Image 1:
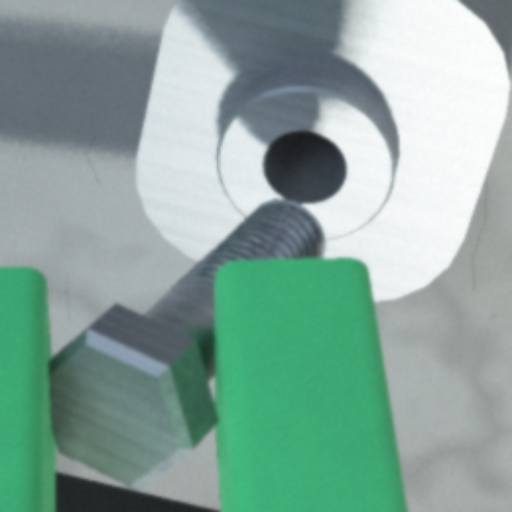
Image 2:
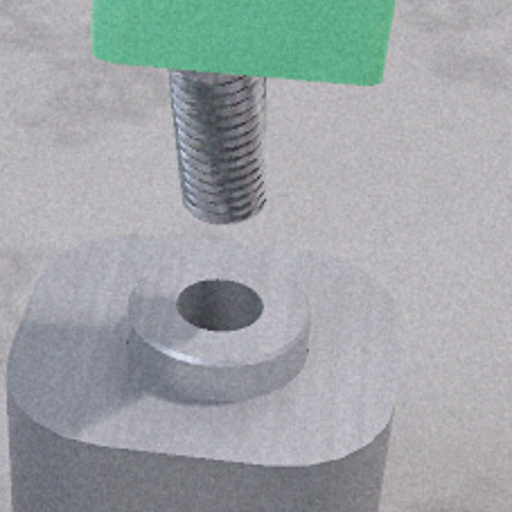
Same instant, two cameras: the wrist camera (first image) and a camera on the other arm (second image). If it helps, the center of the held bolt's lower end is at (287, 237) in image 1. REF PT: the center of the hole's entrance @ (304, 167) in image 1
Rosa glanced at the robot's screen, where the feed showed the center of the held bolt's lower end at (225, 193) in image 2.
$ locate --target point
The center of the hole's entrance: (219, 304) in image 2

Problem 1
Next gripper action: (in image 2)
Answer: Swing the held bolt's back end 5.0° right and 16.6° away from the camera, pivoting on its leading end. Then push it straight in.
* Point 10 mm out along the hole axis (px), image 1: (291, 223)
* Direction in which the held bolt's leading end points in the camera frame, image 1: [0.45, -0.46, 0.77]
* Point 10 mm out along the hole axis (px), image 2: (225, 215)
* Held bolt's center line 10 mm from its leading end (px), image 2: (220, 115)
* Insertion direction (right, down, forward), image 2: [-0.04, 0.81, 0.59]
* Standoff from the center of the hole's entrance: 12.3 mm
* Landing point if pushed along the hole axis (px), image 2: (219, 304)
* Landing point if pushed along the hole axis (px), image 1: (304, 167)
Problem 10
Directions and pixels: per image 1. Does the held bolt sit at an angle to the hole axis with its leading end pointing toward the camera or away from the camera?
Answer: Away
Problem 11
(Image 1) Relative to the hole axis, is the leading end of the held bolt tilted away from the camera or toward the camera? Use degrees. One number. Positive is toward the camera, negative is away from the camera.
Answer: -4.1
